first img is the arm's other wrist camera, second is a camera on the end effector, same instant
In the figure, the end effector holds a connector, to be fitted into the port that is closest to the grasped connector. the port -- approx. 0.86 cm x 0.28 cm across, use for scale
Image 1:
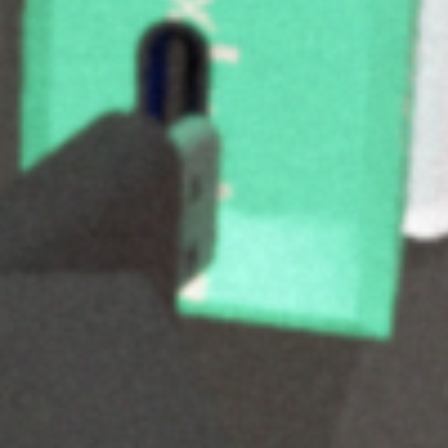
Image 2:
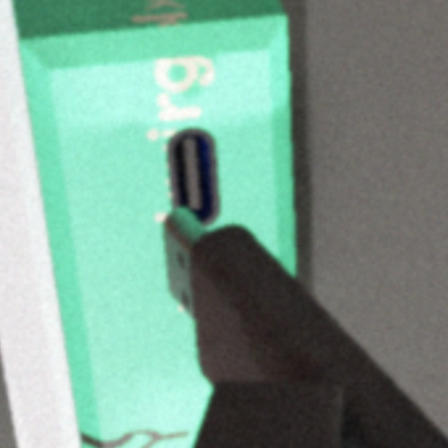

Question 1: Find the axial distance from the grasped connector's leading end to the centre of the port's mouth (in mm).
9.6 mm

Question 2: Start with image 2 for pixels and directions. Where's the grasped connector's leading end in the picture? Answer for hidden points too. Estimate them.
[178, 252]

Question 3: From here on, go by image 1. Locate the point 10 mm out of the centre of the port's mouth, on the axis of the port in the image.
[142, 185]

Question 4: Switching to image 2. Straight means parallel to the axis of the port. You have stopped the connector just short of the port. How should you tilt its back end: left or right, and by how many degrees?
Left, 18°

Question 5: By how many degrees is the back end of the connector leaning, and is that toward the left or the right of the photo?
18°, toward the right.

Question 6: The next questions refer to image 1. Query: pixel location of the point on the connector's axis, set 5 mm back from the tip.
[153, 230]

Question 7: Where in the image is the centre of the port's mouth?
[172, 105]

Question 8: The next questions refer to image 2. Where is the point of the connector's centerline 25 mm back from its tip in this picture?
[348, 442]

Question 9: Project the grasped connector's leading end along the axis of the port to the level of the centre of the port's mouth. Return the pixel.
[159, 182]

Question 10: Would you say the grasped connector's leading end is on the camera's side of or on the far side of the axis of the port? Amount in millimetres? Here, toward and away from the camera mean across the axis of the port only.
camera's side, 0.6 mm

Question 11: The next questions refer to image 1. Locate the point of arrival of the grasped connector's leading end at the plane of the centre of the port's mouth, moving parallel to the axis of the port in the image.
[224, 114]

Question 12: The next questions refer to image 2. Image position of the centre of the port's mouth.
[193, 179]

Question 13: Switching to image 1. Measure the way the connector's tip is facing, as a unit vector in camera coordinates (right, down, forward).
[0.56, -0.22, 0.80]

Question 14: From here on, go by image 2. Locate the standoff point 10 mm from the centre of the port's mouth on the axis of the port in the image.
[215, 252]

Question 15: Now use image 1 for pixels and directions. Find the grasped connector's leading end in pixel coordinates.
[199, 192]

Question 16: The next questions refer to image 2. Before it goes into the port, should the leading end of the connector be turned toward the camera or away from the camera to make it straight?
away

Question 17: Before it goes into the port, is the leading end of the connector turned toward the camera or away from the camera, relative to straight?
toward

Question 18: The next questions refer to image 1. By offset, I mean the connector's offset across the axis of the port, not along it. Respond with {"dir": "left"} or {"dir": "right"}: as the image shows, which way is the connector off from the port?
{"dir": "right"}

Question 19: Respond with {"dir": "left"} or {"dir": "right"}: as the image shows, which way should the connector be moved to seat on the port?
{"dir": "left"}
